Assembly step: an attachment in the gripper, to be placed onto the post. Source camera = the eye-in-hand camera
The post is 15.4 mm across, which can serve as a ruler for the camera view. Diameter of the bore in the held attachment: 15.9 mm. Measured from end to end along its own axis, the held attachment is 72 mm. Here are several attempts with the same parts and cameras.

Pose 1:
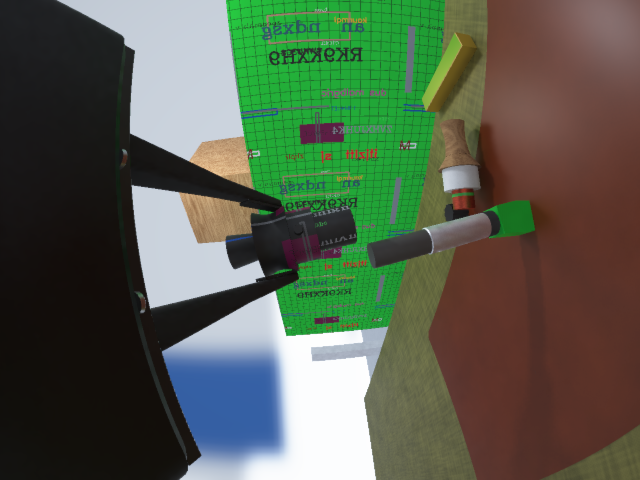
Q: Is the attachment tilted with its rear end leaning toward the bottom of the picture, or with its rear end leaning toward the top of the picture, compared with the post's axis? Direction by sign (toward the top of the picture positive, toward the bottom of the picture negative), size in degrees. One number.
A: 0.0
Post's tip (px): [371, 256]
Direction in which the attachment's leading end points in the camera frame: [0.97, -0.23, 0.05]
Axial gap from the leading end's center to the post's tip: 7.2 mm

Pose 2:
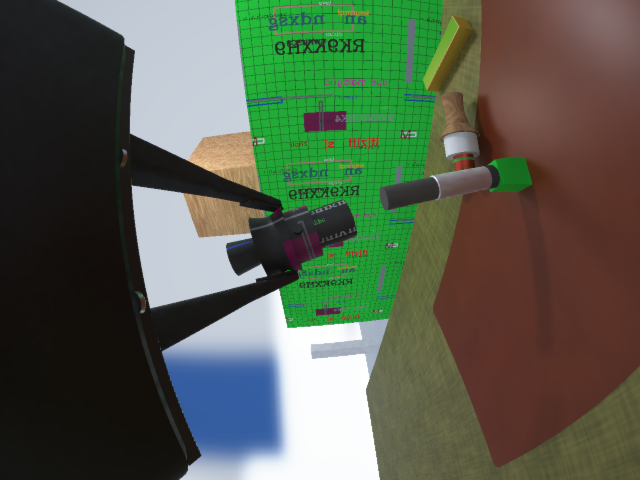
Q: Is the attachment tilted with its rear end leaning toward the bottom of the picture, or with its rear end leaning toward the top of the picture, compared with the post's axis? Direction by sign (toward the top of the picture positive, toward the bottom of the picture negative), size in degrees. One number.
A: -6.2
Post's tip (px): [383, 198]
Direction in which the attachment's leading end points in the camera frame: [0.94, -0.34, 0.06]
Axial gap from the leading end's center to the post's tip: 26.5 mm

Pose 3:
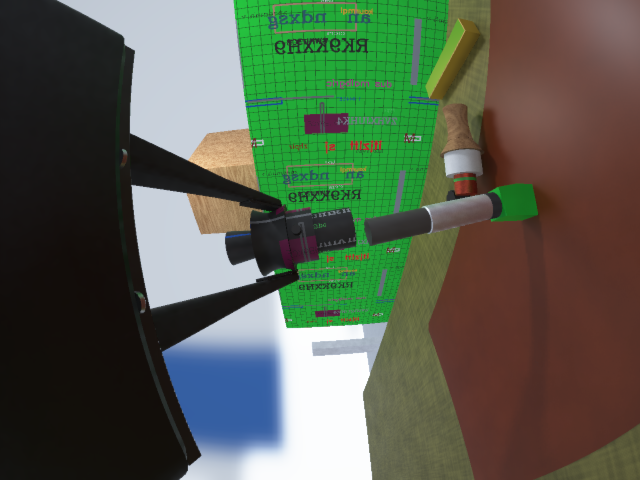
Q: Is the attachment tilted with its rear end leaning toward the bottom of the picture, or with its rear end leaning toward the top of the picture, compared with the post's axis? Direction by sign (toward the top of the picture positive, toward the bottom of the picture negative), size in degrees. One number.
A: 2.1
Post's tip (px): [368, 232]
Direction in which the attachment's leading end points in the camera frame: [0.98, -0.17, 0.00]
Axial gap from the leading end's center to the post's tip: 8.0 mm

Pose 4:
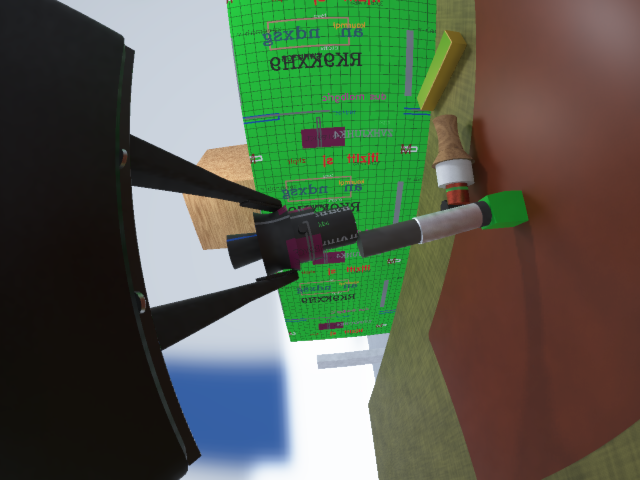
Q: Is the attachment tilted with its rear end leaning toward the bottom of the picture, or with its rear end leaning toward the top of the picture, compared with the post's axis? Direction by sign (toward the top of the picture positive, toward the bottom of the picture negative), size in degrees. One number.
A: 0.2
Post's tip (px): [359, 245]
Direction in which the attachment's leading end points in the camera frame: [0.96, -0.23, 0.15]
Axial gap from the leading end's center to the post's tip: 2.3 mm

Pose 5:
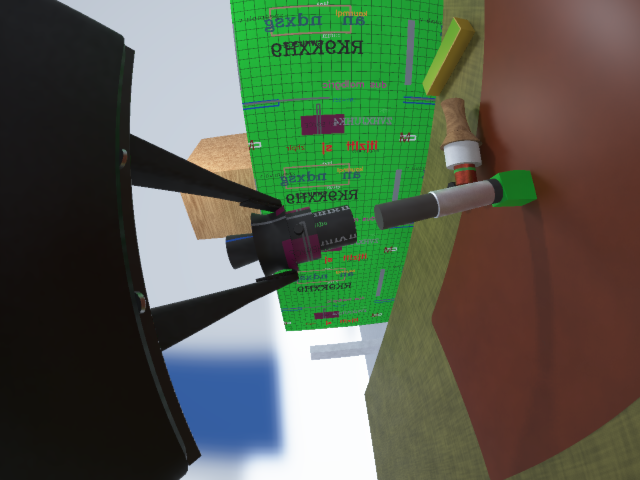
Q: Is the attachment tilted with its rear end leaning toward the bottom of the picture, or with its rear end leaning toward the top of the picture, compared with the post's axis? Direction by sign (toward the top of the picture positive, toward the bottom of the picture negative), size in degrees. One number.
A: 0.0
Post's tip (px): [378, 217]
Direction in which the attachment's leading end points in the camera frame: [0.97, -0.23, 0.06]
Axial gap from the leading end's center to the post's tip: 17.0 mm
